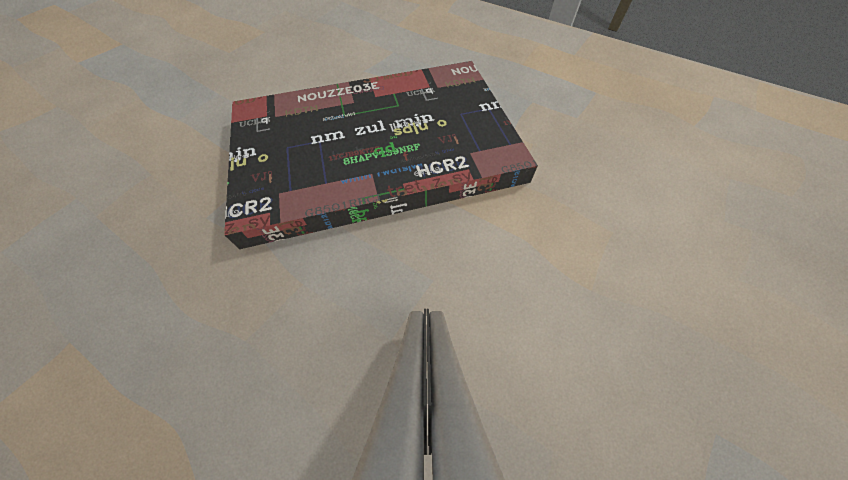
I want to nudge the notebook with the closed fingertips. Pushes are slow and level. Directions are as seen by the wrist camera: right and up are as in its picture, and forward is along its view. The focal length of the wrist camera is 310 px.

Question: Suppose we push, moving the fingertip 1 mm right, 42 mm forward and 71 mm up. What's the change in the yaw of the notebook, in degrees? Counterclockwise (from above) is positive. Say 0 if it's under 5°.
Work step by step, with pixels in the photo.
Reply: The push goes from (426, 325) to (428, 152).
In the photo, it goes mostly up.
The center of mass is at (374, 140).
The push's line passes right of the center of mass.
Pushing up, right of the center of mass, turns it counterclockwise.
Answer: 17
